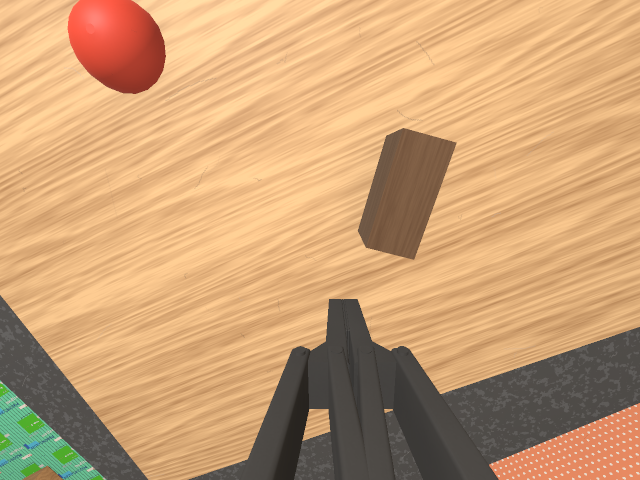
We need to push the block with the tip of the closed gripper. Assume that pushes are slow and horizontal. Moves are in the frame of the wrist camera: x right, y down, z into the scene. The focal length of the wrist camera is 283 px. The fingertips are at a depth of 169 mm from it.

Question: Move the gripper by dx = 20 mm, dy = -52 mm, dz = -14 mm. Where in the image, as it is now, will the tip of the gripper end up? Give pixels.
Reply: (382, 228)

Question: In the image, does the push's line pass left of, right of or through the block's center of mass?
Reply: Through it

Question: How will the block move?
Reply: It slides along with almost no turn.
